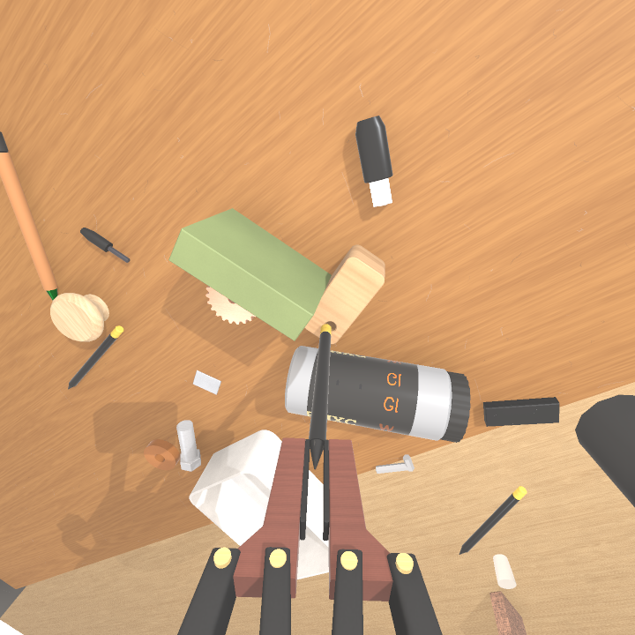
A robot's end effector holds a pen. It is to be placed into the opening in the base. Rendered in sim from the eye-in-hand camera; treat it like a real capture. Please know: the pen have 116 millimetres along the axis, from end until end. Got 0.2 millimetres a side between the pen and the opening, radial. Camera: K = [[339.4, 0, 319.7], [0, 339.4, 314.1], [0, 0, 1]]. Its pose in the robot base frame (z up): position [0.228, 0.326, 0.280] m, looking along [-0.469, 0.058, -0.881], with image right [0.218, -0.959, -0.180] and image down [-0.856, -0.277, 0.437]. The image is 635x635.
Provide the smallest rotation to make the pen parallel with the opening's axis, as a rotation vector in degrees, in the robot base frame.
[-7, -3, 0]
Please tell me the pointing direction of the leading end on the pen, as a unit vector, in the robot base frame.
[-0.06, 0.12, -0.99]
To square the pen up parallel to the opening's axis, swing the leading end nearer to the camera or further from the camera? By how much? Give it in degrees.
nearer, 4°
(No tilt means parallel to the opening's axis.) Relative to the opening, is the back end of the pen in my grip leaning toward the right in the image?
Yes
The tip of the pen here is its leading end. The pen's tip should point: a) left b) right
b
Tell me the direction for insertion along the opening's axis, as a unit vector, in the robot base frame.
[0.00, 0.00, -1.00]
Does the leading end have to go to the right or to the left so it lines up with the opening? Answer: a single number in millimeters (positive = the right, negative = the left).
2.5
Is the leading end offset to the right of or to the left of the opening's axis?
left
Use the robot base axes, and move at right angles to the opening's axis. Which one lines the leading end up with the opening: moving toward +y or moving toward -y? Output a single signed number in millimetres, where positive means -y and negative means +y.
2.5
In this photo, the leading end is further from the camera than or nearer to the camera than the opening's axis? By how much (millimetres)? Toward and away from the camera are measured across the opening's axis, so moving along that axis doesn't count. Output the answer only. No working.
further, 0.9 mm
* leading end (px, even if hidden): (326, 328)
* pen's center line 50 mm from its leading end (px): (322, 369)
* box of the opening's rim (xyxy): [324, 322, 335, 331]
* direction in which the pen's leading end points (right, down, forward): [0.05, -0.42, 0.91]
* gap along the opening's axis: 1.7 mm
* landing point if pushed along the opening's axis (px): (326, 326)
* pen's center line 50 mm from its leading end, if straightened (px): (311, 370)
